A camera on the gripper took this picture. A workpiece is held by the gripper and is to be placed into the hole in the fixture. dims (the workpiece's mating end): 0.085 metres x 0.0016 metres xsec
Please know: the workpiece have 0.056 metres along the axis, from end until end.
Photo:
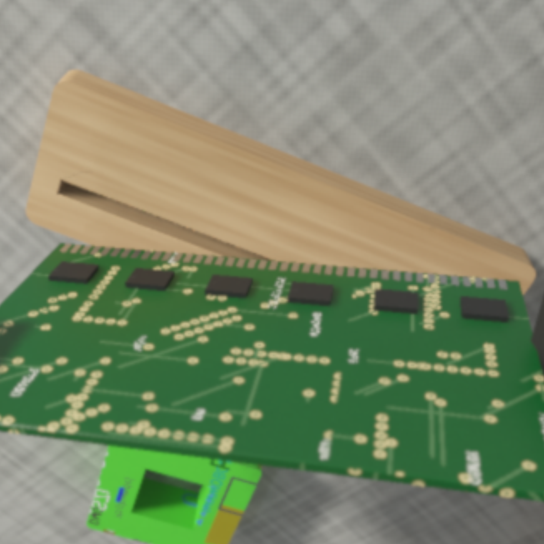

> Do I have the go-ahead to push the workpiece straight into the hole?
Not yet. Swing the workpiece's back end 7 degrees to the right and 3 degrees further from the camera, pivoting on its leading end. Twist it 21 degrees clockwise, as seen from its back end. Move the workpiece 2.0 mm to the left and 6.6 mm further from the camera. Then push it straight in.
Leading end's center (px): [277, 264]
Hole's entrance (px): [267, 266]
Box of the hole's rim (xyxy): [61, 181, 459, 342]
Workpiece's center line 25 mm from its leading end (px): [253, 331]
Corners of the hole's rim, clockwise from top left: [64, 181], [459, 331], [451, 342], [61, 195]
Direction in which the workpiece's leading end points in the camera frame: [0.20, -0.53, 0.83]
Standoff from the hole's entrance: 10.9 mm
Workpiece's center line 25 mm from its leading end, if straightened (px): [271, 341]
